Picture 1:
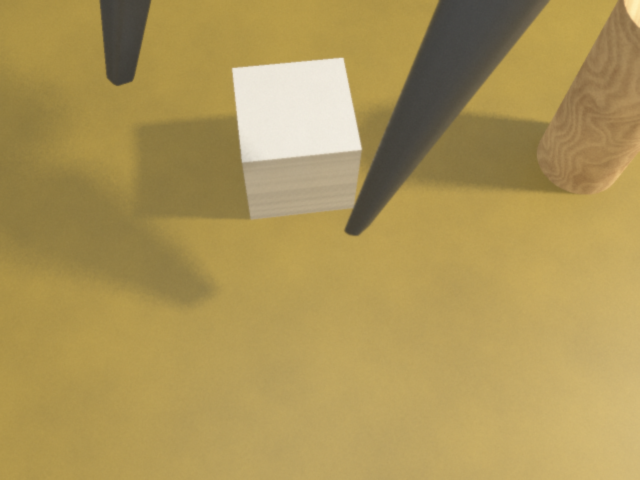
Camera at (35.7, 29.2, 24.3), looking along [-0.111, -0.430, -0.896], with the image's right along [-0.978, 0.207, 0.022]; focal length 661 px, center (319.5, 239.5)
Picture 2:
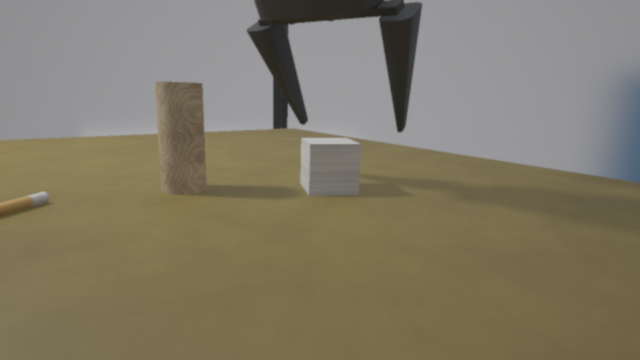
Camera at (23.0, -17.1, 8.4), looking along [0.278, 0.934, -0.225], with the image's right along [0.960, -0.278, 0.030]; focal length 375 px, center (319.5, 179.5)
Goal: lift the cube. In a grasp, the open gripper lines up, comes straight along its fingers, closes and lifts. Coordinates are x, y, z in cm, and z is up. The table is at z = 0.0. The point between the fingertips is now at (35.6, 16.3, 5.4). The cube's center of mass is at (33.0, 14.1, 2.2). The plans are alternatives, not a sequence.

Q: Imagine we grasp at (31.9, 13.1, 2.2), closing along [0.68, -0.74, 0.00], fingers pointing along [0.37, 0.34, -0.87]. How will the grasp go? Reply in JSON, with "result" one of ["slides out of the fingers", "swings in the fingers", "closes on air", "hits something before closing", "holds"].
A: {"result": "slides out of the fingers"}

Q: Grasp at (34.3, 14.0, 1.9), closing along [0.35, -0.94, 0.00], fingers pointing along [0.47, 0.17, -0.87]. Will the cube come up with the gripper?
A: Yes

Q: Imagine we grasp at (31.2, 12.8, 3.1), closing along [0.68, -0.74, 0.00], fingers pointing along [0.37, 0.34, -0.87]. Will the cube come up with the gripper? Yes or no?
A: No
